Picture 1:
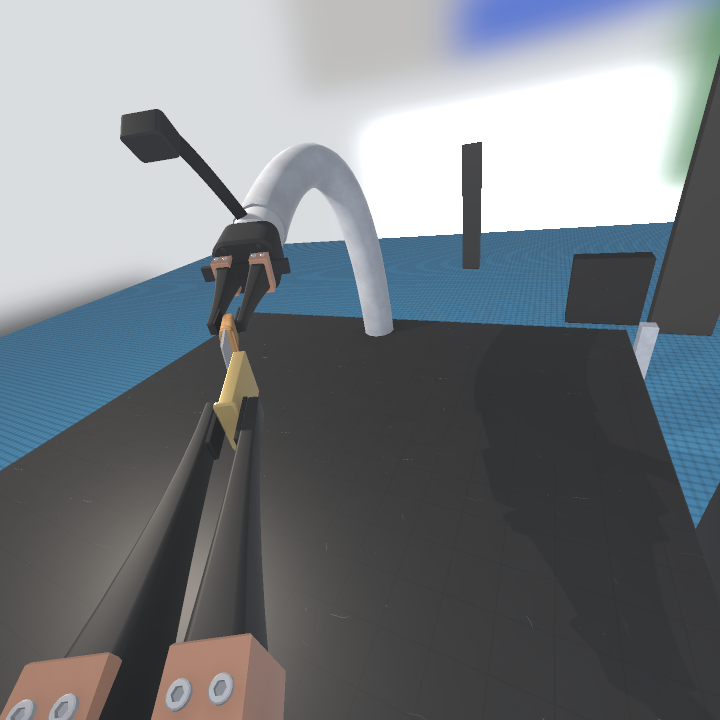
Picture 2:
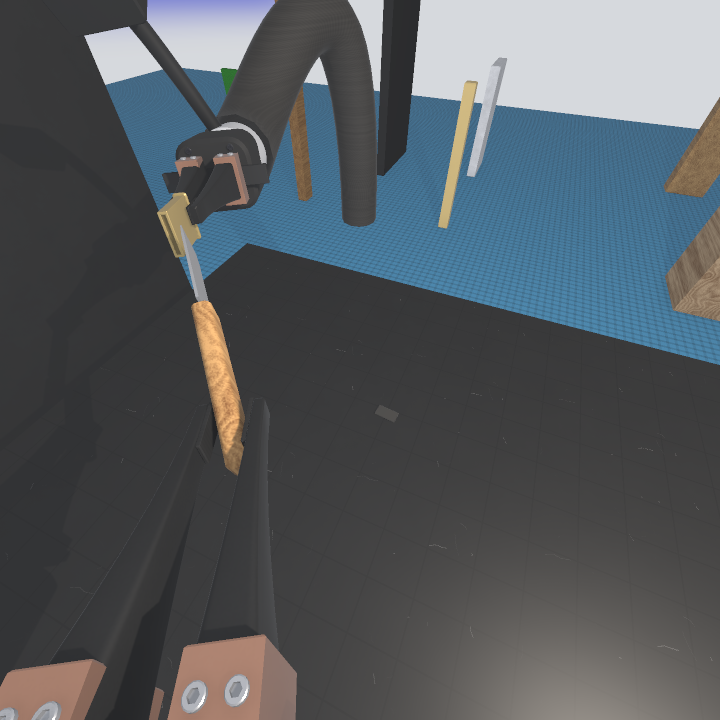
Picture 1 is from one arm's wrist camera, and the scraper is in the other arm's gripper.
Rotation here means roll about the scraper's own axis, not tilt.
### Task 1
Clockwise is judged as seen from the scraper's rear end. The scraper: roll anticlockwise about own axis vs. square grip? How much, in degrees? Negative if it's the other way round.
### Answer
-3

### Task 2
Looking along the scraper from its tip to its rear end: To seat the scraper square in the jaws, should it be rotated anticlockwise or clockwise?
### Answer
Clockwise
